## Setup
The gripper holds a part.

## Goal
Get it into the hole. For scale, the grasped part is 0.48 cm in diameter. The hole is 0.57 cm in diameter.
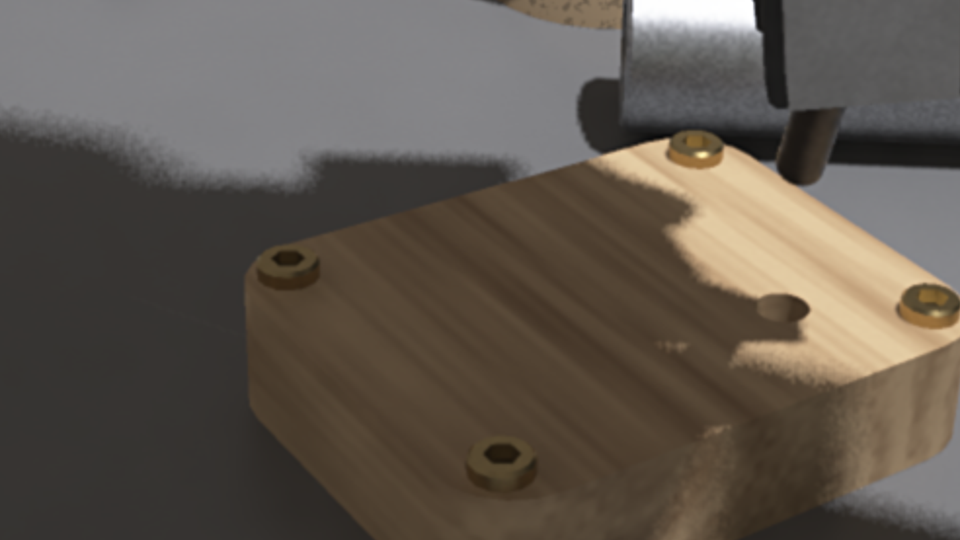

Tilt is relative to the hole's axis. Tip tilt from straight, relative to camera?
32° away from the camera.

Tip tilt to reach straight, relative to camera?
32° toward the camera.

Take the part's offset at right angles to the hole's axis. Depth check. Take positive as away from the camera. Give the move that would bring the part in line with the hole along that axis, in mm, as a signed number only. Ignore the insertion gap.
+2.5

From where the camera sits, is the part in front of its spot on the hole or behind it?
in front

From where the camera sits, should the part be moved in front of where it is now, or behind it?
behind

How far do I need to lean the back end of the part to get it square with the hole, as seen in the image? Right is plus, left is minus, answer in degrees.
-6°

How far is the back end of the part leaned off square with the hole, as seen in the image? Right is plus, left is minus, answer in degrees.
6°
